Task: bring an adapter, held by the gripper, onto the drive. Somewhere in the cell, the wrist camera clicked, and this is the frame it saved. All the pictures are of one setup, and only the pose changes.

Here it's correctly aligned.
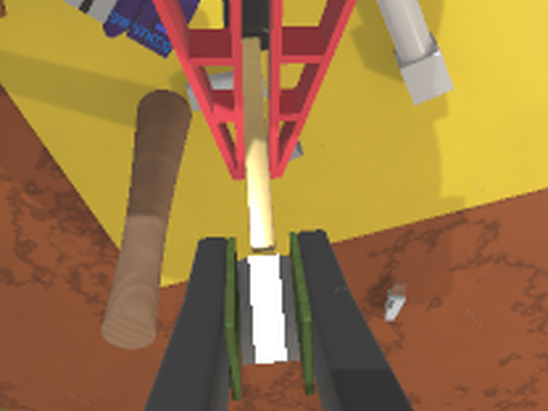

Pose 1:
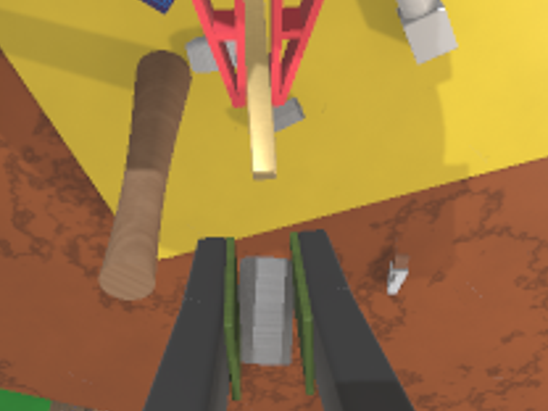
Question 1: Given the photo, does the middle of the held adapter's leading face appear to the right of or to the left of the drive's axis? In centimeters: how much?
0.07 cm left

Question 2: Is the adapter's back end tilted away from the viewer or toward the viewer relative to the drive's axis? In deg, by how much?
4.5 degrees away

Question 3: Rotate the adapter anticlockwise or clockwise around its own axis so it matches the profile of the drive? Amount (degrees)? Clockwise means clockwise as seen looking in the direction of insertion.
8.4 degrees anticlockwise

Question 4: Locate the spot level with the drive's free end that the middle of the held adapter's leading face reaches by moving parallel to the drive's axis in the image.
(263, 187)

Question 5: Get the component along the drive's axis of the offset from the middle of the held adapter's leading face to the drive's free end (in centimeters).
2.00

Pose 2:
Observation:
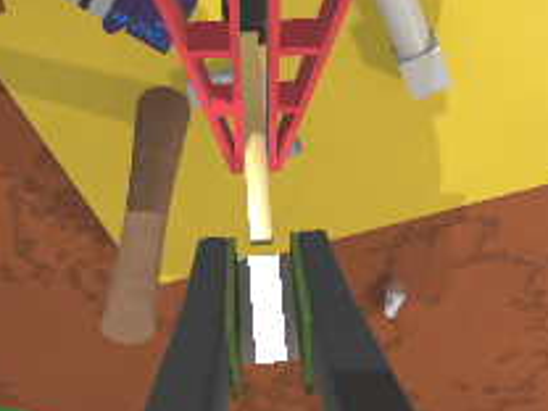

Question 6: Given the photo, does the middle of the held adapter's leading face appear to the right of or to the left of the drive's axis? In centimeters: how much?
0.02 cm right

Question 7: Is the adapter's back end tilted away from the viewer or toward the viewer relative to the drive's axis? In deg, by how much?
0.1 degrees away

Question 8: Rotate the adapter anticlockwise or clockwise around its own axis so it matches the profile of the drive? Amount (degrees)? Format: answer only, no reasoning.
0.0 degrees

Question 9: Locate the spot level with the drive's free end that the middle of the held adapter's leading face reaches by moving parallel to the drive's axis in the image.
(262, 243)

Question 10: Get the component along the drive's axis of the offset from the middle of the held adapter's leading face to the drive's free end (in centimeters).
0.43

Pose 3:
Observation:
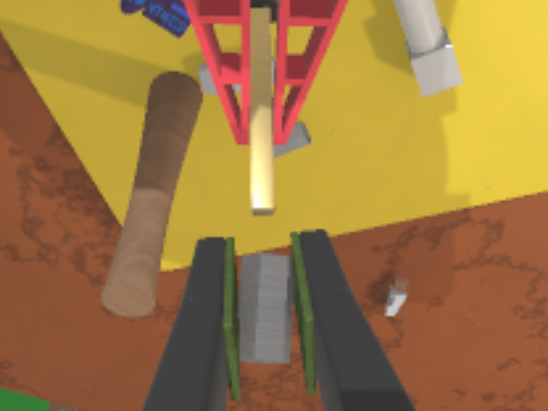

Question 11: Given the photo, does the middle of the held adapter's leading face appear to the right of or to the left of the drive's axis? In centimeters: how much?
0.14 cm right

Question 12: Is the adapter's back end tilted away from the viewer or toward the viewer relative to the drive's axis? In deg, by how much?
1.0 degrees toward

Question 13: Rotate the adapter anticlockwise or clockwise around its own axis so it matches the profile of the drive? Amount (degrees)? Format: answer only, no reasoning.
14.9 degrees anticlockwise

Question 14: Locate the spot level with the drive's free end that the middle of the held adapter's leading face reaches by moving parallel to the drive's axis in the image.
(268, 213)

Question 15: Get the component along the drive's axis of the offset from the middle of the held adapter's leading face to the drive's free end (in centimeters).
1.24

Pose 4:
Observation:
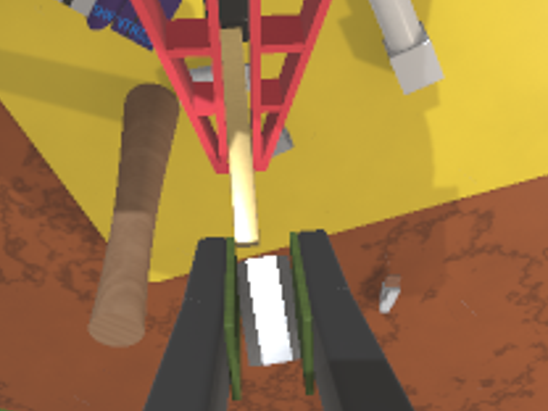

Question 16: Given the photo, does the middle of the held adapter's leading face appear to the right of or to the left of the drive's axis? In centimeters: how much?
0.30 cm right

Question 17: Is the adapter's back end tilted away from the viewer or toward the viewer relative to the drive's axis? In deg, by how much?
2.8 degrees away

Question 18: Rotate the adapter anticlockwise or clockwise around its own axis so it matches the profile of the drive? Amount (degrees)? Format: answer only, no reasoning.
0.0 degrees

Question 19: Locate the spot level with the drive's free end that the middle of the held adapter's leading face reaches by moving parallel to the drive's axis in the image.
(259, 246)

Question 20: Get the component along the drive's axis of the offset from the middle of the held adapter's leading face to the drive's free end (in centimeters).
0.35

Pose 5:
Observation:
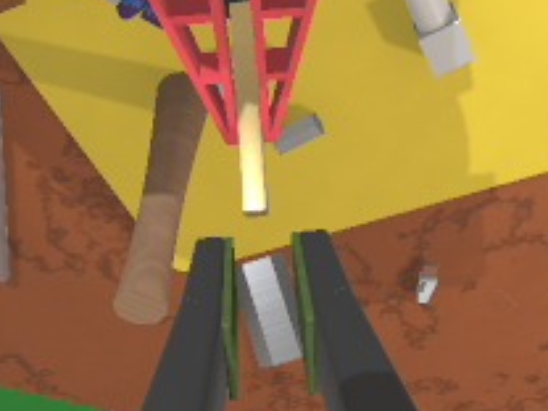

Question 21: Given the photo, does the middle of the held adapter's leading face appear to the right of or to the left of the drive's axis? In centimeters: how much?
0.10 cm left

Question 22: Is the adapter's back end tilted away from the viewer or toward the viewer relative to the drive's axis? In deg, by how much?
7.0 degrees away

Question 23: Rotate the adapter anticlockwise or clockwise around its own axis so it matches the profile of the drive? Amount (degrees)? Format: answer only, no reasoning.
4.5 degrees anticlockwise

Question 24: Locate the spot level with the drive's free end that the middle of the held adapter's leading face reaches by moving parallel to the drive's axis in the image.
(252, 218)

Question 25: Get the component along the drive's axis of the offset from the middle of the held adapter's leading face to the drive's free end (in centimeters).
1.16

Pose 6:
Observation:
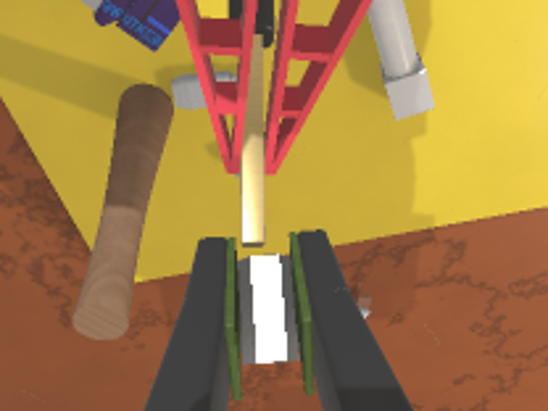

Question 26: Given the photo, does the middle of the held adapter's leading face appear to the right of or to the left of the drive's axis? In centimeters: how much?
0.28 cm right

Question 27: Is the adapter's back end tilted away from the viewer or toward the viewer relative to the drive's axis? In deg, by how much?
0.8 degrees away

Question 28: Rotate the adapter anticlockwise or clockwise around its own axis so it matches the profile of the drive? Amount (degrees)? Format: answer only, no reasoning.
1.7 degrees clockwise

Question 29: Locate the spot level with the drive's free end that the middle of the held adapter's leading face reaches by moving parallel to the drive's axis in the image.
(263, 245)

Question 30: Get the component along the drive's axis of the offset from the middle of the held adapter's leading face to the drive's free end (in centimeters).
0.37

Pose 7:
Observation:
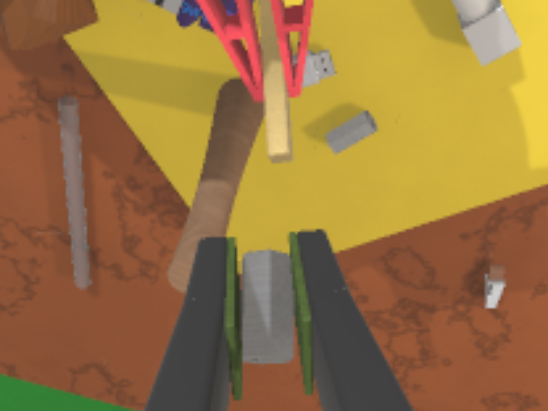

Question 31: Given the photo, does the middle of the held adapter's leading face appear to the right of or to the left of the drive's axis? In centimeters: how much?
0.54 cm left

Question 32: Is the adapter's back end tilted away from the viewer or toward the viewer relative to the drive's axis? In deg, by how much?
3.4 degrees toward

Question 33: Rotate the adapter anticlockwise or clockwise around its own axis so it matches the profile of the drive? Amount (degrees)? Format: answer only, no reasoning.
9.2 degrees clockwise

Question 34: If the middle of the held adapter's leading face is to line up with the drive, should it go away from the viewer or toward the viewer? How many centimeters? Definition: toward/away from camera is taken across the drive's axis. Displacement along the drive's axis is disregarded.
0.28 cm away

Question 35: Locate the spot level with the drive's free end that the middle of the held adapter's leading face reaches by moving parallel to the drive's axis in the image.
(261, 156)

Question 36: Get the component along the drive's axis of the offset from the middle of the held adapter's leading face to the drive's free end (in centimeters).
2.93
